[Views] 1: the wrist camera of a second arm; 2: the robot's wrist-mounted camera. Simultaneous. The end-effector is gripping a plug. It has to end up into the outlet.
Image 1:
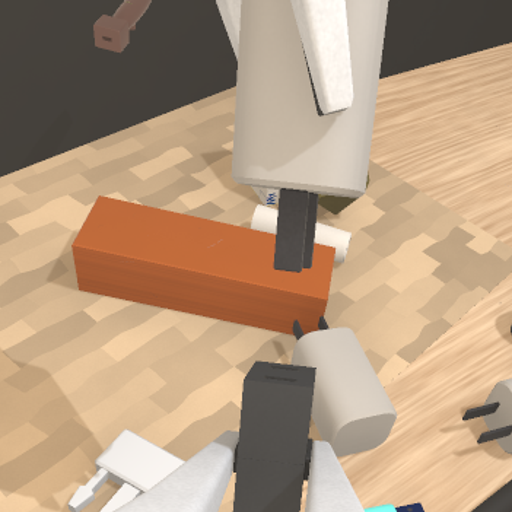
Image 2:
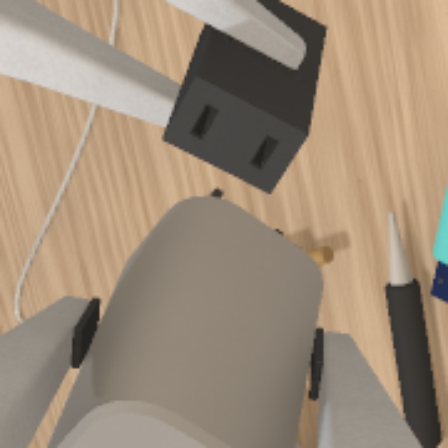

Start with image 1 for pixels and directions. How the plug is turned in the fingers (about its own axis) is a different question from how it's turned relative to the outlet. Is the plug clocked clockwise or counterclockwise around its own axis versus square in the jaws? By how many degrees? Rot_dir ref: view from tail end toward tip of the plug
29.5 degrees clockwise

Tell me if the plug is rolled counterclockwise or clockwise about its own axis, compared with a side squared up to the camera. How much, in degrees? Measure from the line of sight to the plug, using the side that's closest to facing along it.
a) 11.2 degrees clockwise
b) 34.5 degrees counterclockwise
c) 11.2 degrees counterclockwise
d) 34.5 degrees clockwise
a

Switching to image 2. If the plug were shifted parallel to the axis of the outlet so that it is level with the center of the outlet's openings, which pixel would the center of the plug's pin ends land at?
(257, 148)

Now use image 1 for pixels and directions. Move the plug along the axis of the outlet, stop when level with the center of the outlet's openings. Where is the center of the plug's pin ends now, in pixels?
(283, 369)

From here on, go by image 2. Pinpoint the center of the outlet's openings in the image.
(234, 137)

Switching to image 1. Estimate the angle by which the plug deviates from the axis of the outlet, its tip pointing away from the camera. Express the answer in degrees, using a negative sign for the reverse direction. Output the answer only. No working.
+2.3

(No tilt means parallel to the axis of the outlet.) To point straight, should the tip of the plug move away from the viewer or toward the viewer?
toward

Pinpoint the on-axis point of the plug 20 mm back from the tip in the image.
(301, 177)

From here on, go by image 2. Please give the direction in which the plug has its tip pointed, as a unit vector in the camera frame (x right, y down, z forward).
[0.14, -0.62, 0.77]

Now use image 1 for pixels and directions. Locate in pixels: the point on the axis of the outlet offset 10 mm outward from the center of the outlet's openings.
(286, 331)

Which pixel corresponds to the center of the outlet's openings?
(282, 373)

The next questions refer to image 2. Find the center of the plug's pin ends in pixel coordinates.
(240, 220)

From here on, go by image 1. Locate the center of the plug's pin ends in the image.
(293, 269)

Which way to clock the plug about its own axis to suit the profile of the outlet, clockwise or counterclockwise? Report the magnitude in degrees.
7.9 degrees counterclockwise

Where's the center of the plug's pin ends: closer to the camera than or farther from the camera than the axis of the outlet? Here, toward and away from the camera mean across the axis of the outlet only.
Farther

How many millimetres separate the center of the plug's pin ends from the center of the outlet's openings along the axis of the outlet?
24.0 mm

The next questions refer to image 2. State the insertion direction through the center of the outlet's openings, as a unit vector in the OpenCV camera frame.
[0.11, -0.64, 0.76]

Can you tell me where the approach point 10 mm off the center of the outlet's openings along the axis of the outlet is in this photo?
(226, 165)

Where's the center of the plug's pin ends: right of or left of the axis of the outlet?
Right

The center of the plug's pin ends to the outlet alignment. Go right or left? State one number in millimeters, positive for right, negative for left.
-4.7

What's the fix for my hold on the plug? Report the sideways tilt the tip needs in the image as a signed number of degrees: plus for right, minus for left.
-2.1°
